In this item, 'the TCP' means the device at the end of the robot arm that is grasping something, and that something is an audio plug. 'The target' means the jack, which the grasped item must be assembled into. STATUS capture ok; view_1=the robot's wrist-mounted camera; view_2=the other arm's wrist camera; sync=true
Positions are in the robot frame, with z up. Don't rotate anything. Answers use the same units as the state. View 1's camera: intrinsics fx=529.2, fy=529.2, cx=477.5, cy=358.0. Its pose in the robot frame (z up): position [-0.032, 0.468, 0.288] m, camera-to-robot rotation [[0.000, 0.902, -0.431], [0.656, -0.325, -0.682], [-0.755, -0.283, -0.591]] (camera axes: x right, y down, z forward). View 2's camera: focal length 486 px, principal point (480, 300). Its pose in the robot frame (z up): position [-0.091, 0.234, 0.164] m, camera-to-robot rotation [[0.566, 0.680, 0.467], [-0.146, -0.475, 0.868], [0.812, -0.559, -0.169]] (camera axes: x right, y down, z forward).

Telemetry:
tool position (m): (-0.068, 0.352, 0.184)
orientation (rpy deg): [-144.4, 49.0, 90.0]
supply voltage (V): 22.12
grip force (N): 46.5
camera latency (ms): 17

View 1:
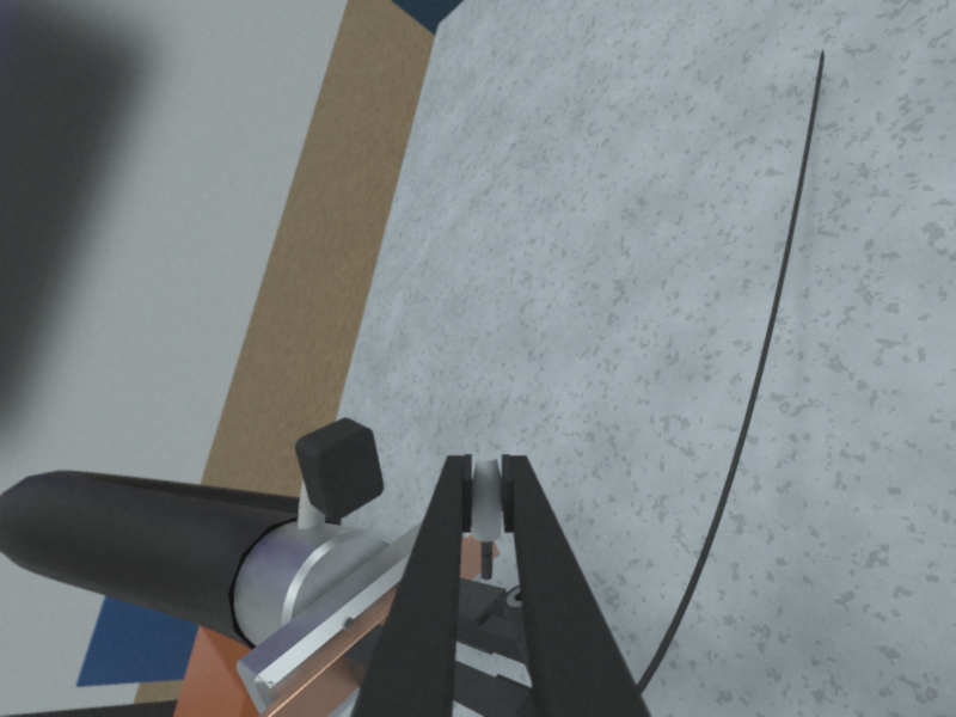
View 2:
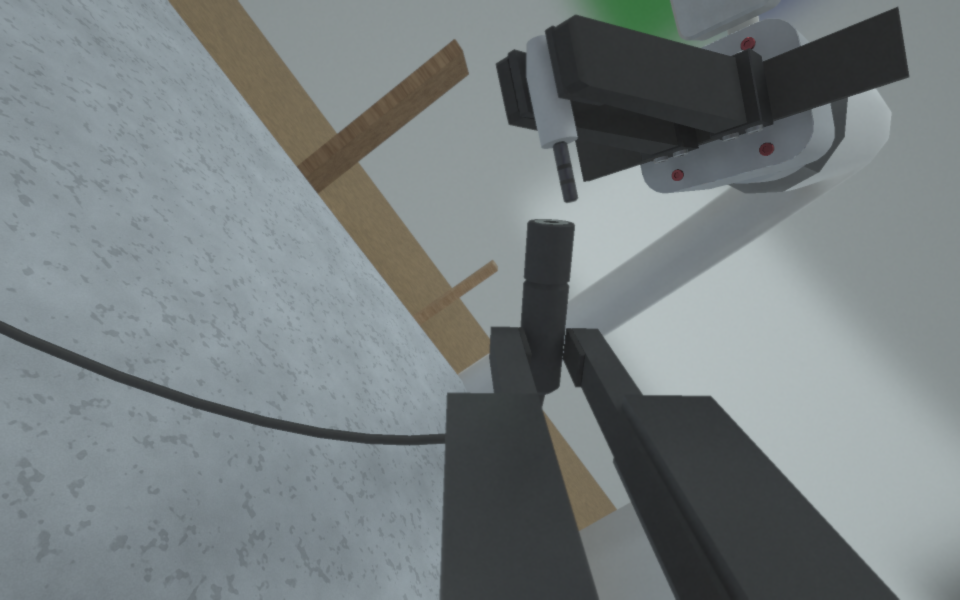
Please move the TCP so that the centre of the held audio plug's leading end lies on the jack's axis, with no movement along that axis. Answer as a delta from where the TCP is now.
(0.000, 0.009, -0.002)

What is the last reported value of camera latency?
17 ms
